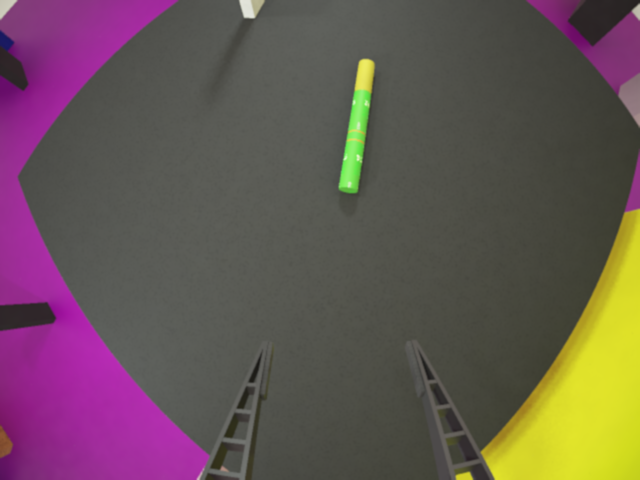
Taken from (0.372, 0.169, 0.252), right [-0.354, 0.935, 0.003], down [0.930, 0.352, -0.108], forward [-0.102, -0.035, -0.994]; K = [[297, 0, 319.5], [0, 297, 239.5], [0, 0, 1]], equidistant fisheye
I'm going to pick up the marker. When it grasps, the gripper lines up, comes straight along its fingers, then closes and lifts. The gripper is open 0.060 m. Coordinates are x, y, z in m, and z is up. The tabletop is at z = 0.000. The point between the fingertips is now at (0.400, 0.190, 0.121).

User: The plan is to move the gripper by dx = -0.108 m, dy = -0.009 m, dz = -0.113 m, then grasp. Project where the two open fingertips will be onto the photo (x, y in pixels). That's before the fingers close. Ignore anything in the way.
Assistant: (330, 187) and (398, 189)

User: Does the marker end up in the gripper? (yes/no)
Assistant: yes
